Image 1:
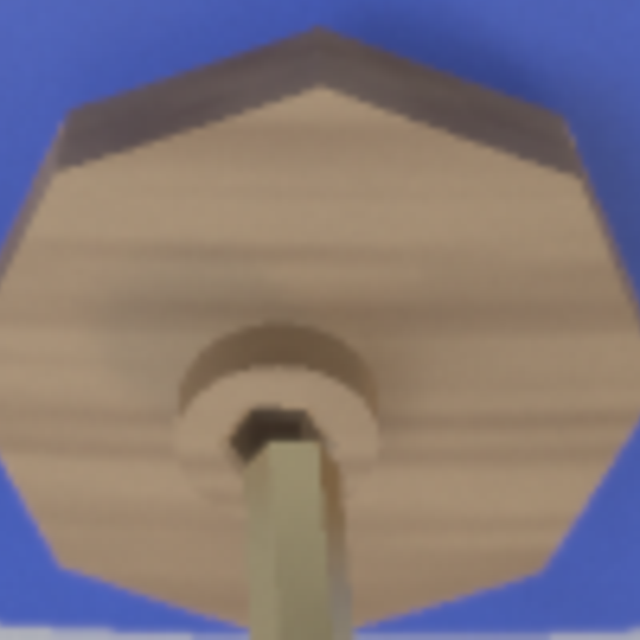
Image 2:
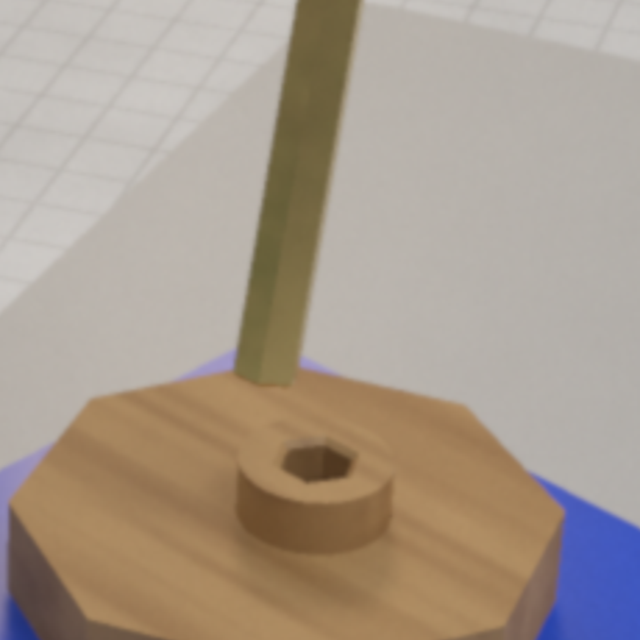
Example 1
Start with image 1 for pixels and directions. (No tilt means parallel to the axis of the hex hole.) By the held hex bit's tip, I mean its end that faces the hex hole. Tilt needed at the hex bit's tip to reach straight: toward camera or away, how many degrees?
Away, 14°
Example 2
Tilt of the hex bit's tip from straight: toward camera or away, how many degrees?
Toward, 14°
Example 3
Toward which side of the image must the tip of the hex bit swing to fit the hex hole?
Right
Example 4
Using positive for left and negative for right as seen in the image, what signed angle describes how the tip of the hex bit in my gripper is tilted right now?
3°
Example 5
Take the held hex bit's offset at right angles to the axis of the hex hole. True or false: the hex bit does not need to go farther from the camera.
False
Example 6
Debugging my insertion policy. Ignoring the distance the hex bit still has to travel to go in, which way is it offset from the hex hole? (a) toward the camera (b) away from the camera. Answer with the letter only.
a
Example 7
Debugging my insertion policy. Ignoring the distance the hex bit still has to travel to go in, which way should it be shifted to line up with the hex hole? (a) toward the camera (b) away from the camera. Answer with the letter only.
b
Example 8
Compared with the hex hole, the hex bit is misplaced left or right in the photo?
Right
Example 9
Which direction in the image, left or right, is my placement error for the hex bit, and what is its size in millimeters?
Right, 1 mm
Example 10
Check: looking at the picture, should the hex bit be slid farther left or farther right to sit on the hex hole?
Farther left
